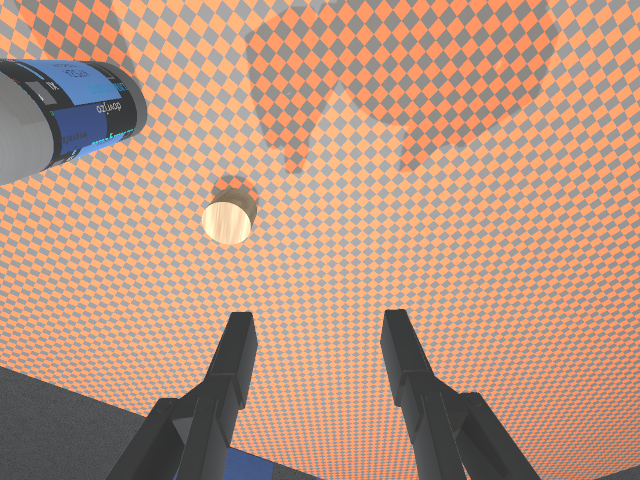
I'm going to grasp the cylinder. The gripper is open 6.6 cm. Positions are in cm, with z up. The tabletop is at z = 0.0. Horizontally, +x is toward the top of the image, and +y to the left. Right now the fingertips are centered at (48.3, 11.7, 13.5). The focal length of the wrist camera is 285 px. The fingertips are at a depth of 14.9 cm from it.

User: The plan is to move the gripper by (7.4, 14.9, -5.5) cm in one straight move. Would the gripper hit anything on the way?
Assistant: Yes
